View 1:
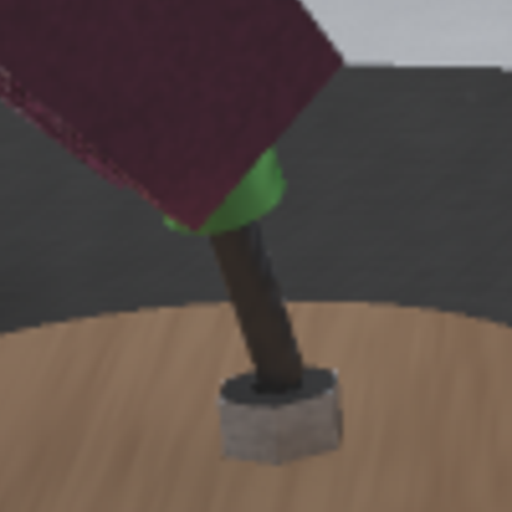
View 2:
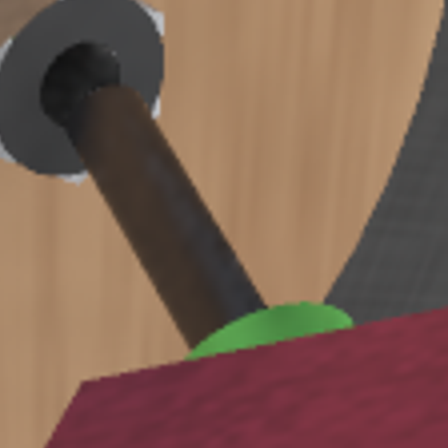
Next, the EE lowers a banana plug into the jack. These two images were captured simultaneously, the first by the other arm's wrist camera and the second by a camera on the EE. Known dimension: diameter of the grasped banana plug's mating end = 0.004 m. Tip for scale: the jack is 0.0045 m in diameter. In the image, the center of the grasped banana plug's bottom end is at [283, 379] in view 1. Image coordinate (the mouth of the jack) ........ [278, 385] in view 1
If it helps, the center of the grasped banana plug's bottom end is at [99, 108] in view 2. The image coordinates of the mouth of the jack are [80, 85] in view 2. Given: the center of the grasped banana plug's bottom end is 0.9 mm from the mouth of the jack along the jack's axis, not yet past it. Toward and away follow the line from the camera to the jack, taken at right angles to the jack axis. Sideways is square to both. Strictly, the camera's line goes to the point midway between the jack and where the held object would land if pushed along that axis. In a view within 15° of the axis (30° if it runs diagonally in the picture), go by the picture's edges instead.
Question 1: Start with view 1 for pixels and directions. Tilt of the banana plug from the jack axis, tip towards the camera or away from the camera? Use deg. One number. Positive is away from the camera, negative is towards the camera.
15.2
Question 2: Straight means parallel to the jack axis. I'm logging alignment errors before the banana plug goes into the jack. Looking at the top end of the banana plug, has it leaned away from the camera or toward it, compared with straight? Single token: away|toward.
toward
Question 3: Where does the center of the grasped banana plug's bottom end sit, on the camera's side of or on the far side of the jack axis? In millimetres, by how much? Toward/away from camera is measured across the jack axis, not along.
camera's side, 1.1 mm
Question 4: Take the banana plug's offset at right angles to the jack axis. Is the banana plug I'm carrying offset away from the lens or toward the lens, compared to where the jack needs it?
It's offset toward the lens.
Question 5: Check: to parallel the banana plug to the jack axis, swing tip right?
no
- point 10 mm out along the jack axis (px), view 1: [265, 270]
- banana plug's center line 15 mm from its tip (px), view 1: [233, 229]
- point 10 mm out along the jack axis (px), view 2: [197, 173]
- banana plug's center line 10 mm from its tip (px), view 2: [184, 253]
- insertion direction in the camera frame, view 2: [-0.61, -0.51, 0.61]
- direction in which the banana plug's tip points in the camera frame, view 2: [-0.44, -0.75, 0.49]
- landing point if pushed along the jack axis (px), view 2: [90, 101]
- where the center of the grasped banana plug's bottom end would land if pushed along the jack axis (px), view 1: [284, 389]
